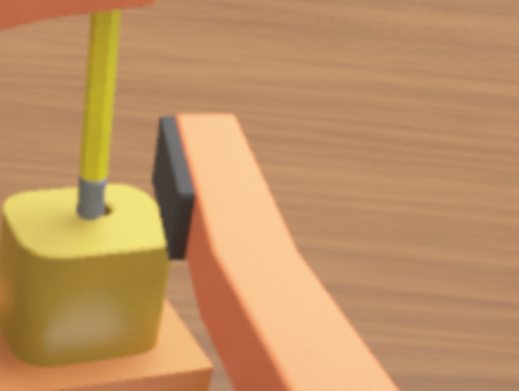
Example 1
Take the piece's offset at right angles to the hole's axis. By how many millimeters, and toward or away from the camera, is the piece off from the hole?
5.5 mm toward the camera.

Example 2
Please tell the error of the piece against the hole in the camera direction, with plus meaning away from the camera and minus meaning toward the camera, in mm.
-5.5 mm

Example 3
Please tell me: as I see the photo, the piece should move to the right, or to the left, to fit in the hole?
To the right

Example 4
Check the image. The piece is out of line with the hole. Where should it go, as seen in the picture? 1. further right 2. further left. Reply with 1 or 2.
1

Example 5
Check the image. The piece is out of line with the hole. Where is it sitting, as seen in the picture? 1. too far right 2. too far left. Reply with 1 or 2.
2

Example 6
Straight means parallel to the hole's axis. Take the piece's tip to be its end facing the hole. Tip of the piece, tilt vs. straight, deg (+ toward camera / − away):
3°

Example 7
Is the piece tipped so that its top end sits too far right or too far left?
left
